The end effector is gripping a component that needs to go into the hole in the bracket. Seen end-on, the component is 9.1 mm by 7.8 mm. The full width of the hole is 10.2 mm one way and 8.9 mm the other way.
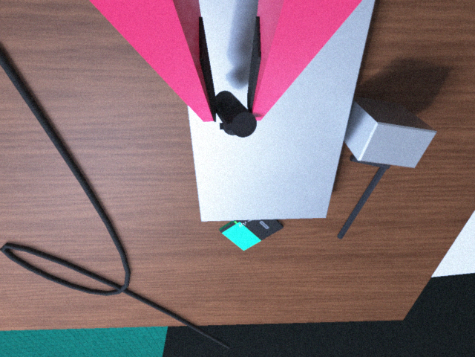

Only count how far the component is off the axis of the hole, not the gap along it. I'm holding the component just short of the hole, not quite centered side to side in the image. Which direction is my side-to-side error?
Leftward.
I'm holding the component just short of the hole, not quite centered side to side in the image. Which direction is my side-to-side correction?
Rightward.
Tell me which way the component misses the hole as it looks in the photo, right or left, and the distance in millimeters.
Left, 3.3 millimeters
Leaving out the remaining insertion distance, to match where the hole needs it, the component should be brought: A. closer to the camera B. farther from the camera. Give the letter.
B
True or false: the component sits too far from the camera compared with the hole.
False
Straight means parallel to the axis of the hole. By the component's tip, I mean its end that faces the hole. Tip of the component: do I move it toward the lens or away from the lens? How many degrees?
Toward the lens, 4°
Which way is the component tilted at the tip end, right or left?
Left
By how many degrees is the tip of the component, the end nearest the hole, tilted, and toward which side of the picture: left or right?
14° to the left
